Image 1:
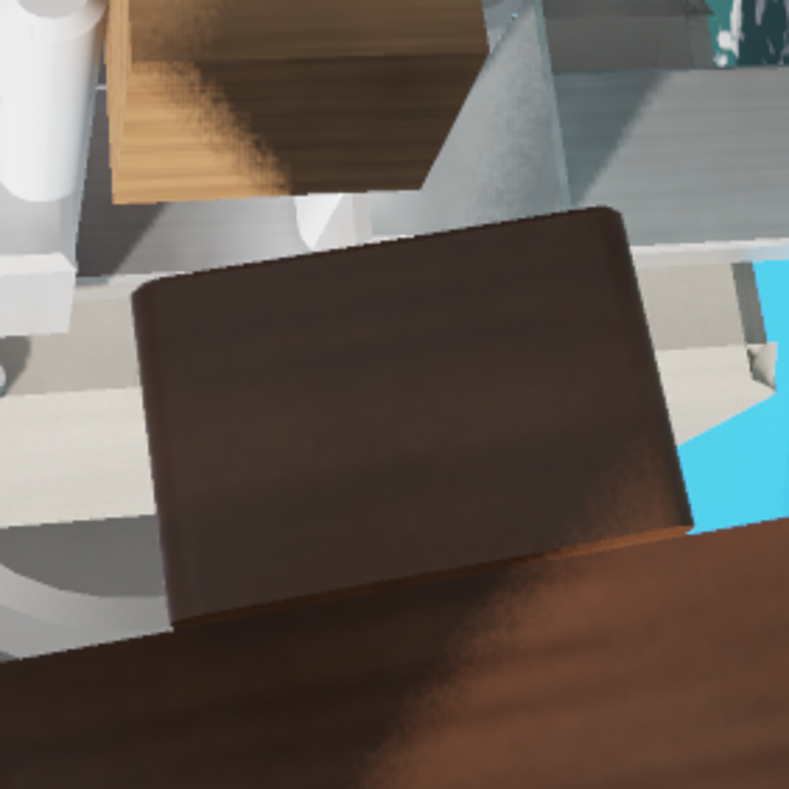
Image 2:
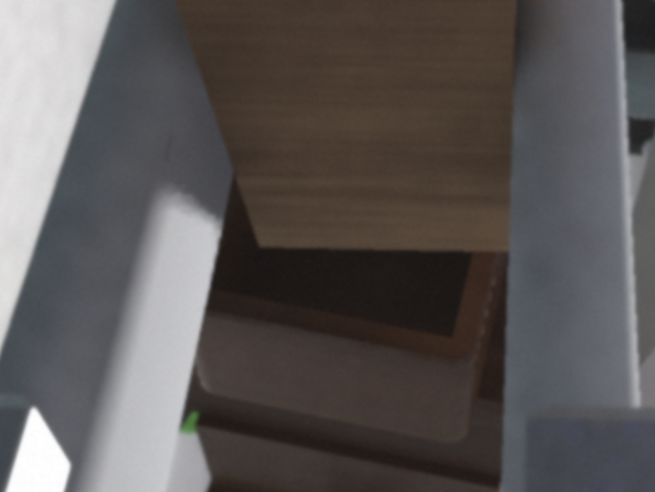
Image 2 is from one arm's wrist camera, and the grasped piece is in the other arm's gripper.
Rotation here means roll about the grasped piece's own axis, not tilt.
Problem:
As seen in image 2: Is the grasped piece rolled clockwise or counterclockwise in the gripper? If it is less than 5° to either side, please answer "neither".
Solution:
neither
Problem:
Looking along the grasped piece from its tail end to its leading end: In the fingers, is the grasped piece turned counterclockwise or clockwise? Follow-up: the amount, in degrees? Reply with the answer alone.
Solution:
Clockwise, 2°
